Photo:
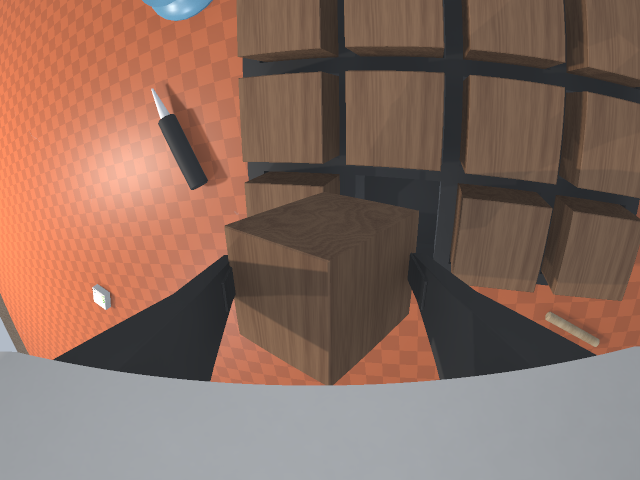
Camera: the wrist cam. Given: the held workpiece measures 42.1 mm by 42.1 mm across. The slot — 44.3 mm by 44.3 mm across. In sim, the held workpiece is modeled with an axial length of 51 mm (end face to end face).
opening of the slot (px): [395, 219]
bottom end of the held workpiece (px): [367, 251]
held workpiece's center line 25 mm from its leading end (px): [327, 274]
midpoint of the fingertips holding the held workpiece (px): [324, 266]
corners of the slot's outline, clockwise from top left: [355, 175], [441, 181], [433, 262], [354, 253]
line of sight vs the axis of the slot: 19°
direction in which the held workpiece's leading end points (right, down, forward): [0.65, -0.31, 0.70]
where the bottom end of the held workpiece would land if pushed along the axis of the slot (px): [385, 213]

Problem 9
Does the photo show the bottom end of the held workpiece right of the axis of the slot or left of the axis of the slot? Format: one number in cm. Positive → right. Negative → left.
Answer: -0.6

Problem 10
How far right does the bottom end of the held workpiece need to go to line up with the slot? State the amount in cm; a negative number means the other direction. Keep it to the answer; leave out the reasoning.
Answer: 0.6

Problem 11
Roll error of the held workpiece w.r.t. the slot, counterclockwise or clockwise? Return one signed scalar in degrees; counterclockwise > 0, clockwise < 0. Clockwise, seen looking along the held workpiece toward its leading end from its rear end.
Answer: 0

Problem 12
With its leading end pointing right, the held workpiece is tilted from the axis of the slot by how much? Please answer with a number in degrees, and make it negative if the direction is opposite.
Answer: 20

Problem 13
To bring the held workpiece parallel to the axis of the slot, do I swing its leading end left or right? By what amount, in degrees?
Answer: 20° left

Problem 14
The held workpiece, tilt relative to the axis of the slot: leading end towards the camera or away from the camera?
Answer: towards
